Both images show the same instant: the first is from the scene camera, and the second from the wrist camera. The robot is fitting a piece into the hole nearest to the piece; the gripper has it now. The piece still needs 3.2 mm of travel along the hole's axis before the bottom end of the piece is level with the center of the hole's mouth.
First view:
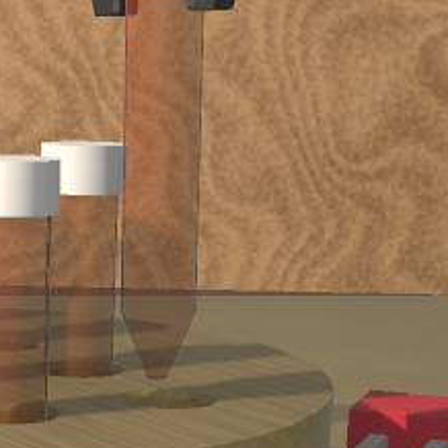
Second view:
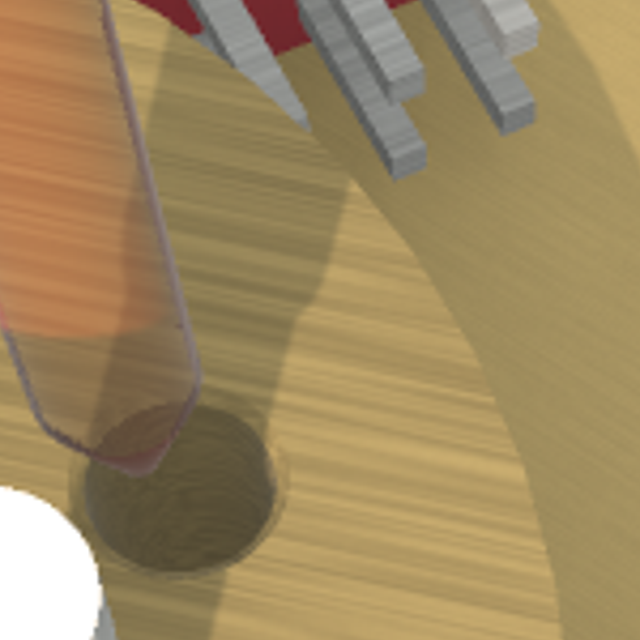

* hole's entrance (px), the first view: (166,398)
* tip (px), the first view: (156,378)
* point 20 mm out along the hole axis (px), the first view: (171,283)
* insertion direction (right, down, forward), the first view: [-0.01, 0.95, 0.30]
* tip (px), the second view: (139,458)
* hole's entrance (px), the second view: (178,479)
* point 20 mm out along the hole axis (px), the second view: (150,347)
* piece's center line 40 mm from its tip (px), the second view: (40,147)
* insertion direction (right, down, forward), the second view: [-0.04, 0.35, 0.94]
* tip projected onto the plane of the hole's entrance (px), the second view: (143,477)
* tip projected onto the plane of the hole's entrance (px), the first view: (155,396)
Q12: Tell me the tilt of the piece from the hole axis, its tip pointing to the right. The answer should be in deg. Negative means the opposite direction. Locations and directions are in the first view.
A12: +1
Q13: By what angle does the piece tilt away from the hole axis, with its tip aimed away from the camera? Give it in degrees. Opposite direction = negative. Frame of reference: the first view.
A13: -2
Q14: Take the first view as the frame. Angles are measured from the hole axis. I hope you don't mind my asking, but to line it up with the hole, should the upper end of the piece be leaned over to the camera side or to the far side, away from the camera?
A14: Camera side
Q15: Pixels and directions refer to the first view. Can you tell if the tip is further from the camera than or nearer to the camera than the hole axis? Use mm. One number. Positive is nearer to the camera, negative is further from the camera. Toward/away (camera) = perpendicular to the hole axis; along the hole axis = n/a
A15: -2.0
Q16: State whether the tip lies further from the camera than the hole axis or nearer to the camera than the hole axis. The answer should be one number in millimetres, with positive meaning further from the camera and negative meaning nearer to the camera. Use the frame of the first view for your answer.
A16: +2.0
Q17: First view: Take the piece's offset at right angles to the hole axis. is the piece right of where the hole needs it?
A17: no
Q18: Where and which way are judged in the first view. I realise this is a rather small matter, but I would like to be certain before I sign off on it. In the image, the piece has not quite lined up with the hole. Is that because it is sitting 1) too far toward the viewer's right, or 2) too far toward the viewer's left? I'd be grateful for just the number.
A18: 2
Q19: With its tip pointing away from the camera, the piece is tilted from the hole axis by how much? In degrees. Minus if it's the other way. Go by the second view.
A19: -1
